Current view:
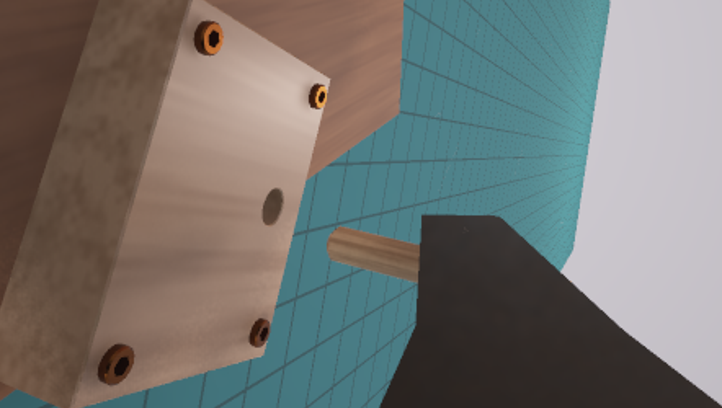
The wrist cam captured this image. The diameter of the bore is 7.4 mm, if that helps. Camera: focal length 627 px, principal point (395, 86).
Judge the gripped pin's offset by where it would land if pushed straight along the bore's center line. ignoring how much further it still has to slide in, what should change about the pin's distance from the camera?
make it closer
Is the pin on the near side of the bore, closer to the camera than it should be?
No
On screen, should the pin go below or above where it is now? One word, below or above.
above
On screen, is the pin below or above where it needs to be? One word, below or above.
below
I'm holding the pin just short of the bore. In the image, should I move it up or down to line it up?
up
